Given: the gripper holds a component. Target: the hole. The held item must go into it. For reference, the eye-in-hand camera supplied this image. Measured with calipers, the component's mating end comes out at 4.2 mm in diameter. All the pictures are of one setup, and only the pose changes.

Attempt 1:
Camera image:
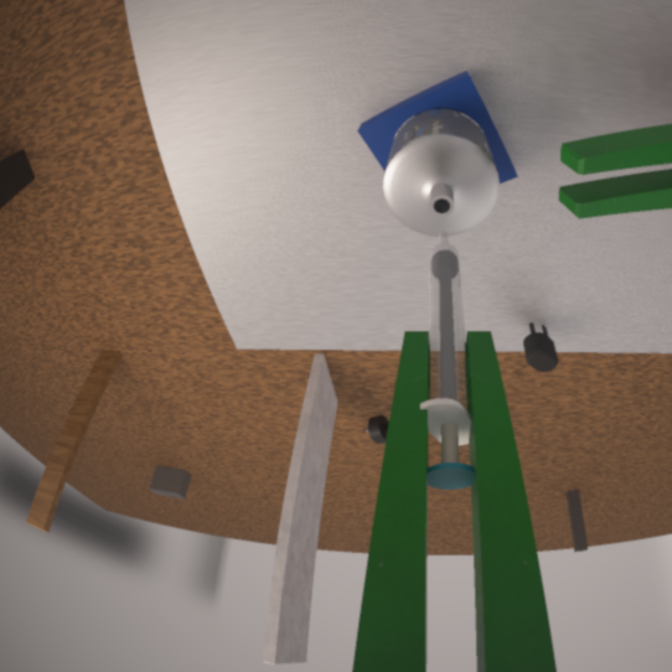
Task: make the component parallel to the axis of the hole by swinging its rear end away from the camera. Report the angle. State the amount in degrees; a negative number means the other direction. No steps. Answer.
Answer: 0
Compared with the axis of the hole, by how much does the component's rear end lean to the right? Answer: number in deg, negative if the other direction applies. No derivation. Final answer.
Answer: 0
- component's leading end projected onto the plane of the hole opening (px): [442, 205]

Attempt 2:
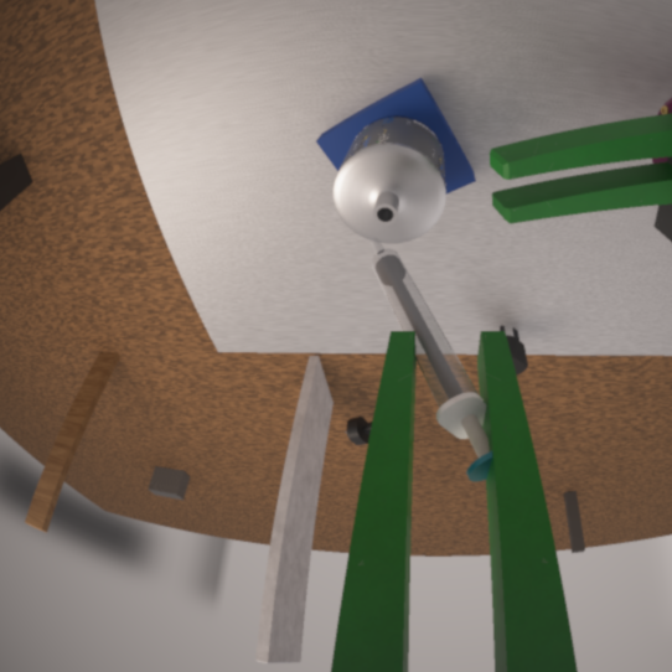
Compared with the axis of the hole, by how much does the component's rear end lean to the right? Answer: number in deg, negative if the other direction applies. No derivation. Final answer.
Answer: +21
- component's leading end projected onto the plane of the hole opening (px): [382, 206]

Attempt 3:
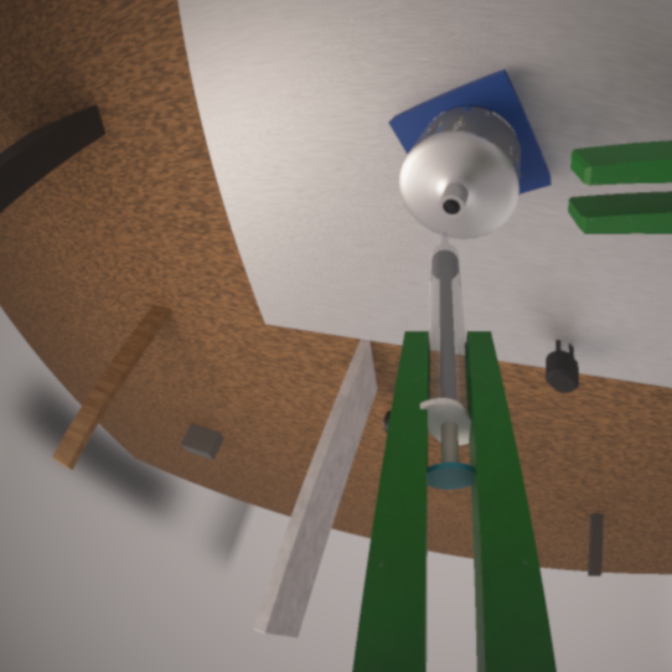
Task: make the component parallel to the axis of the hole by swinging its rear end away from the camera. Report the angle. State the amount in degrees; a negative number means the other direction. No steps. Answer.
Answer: +3
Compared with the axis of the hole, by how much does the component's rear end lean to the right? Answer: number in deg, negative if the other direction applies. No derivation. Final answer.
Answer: +11
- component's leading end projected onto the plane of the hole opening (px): [450, 214]

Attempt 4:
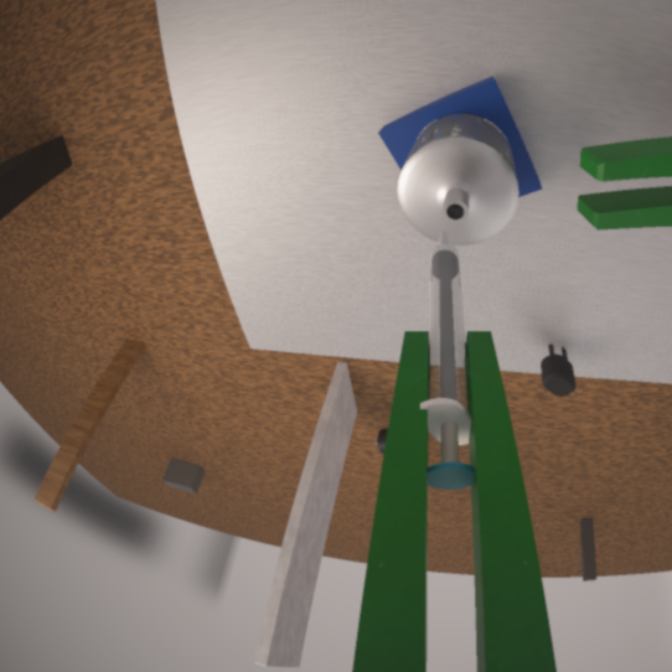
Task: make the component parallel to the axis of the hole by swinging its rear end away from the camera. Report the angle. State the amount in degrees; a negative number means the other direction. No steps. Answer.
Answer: -2
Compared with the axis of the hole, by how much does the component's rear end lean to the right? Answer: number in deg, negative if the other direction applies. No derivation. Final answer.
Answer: +6
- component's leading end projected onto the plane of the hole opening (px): [446, 217]

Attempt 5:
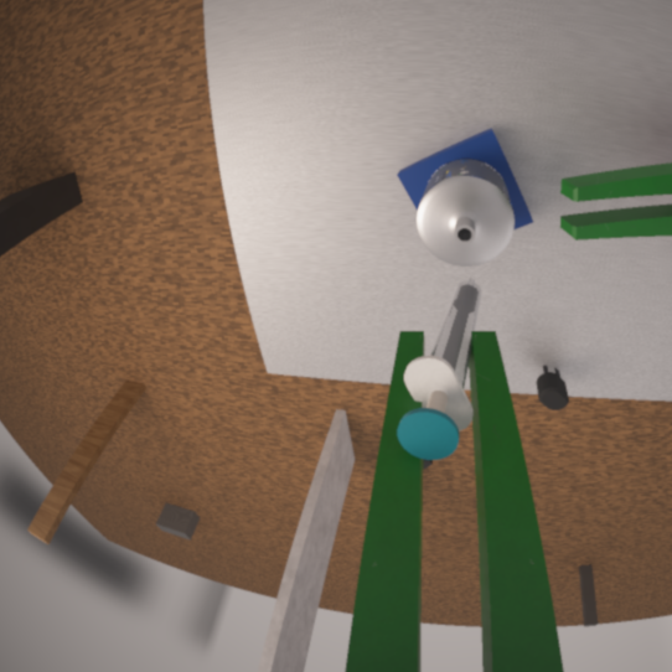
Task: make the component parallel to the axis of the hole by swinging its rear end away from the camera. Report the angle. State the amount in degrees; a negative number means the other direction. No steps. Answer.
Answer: +10
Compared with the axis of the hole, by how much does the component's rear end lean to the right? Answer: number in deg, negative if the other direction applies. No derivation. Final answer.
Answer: -5
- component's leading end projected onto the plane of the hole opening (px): [472, 236]

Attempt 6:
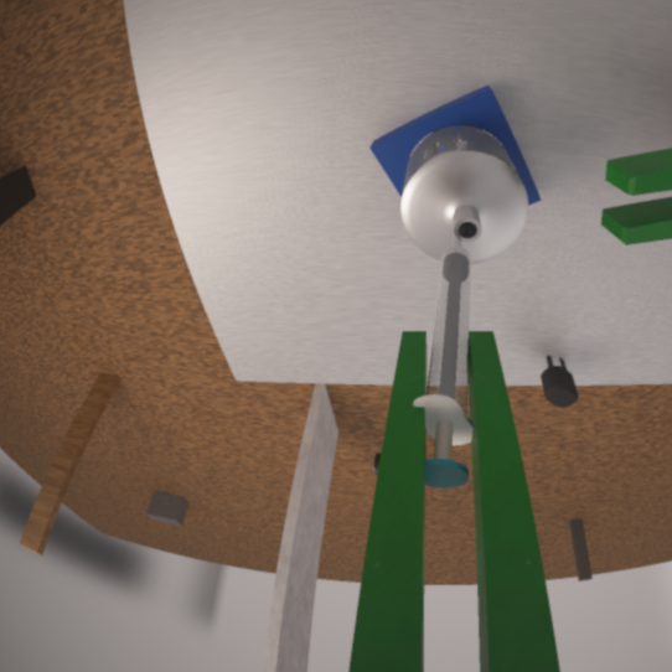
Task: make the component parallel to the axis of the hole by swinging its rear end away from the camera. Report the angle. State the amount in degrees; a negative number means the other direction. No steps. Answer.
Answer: -2
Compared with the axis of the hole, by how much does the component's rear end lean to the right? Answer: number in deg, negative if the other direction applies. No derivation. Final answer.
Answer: -5
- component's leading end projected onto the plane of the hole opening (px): [457, 236]

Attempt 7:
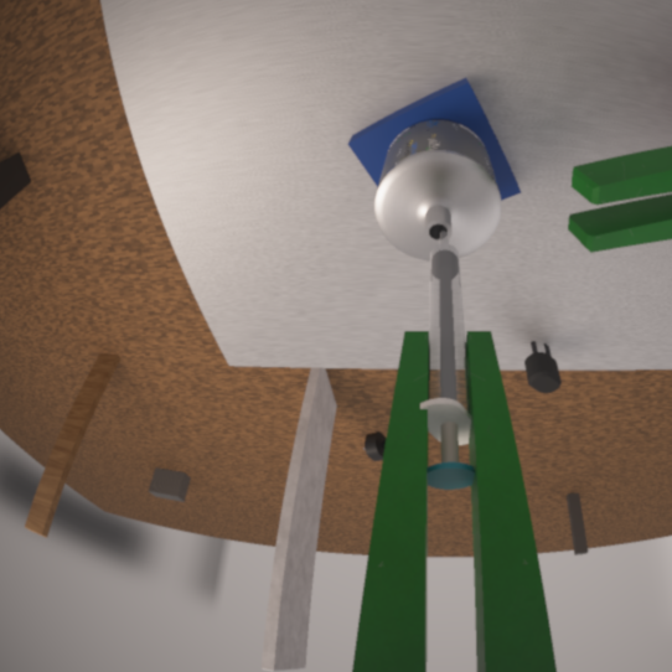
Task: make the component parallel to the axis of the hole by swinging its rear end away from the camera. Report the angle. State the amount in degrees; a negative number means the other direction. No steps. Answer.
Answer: 0
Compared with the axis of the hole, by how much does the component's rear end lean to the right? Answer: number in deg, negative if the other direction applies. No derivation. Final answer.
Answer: 0
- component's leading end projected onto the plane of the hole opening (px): [443, 231]

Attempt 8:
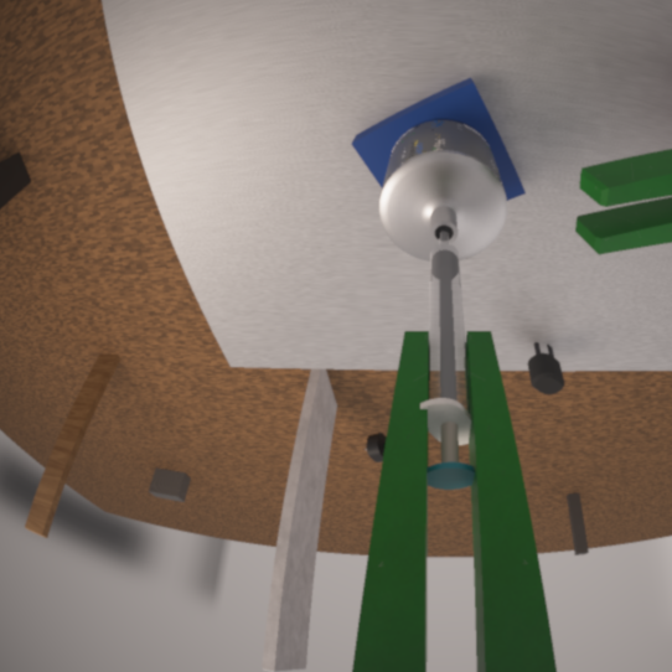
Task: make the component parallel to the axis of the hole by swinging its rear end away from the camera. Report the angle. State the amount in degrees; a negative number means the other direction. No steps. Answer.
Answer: 0
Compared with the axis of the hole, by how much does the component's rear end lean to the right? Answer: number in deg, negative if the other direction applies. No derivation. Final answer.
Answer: 0
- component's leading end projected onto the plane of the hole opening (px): [444, 233]
